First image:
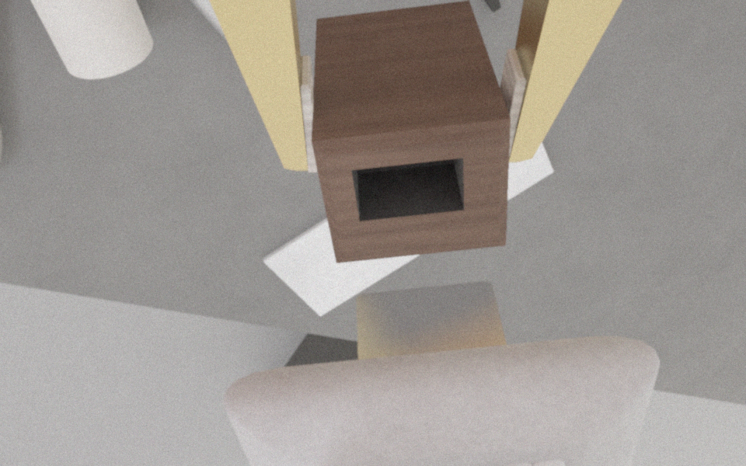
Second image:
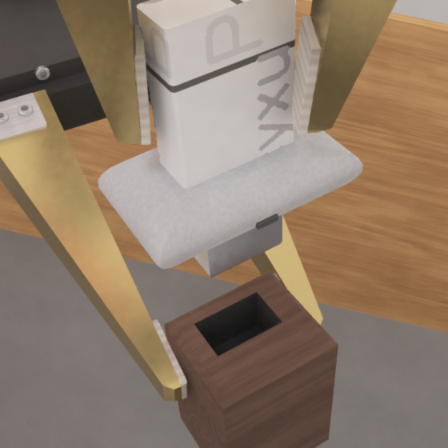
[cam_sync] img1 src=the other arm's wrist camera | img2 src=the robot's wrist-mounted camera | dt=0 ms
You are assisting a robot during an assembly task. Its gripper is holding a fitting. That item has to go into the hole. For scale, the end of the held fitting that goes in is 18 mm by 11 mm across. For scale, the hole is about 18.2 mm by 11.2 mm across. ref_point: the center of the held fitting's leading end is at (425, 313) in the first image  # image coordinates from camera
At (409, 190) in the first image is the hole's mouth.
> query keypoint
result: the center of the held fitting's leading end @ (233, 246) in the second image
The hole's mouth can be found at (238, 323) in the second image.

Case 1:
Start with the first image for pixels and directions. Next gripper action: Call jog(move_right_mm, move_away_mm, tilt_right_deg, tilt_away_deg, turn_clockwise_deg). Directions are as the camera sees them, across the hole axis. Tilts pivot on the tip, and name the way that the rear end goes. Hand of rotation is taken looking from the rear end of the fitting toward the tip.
jog(0.0, 0.0, 0, 0, 0)
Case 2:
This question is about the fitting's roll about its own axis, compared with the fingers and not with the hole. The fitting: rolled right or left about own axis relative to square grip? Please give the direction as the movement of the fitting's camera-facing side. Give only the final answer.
left
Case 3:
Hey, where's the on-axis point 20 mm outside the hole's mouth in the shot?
(420, 277)
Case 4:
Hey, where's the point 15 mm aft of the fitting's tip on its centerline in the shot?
(437, 406)
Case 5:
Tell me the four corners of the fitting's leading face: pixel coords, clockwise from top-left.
(359, 294), (487, 280), (487, 330), (368, 342)
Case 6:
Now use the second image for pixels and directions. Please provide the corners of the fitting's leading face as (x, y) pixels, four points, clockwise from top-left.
(187, 247), (253, 216), (280, 244), (211, 277)
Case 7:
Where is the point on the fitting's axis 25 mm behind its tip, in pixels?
(227, 155)
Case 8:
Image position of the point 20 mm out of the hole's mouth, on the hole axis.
(234, 267)
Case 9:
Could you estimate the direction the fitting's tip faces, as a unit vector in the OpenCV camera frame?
[0.09, 0.73, 0.68]
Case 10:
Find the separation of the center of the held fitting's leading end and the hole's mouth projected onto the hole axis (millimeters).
26.9
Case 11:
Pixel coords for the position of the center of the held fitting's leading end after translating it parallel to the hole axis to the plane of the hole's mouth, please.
(237, 322)
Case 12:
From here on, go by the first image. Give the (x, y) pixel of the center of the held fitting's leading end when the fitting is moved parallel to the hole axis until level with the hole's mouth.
(409, 190)
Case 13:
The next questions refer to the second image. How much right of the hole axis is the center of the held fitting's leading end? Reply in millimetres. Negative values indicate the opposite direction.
0.0
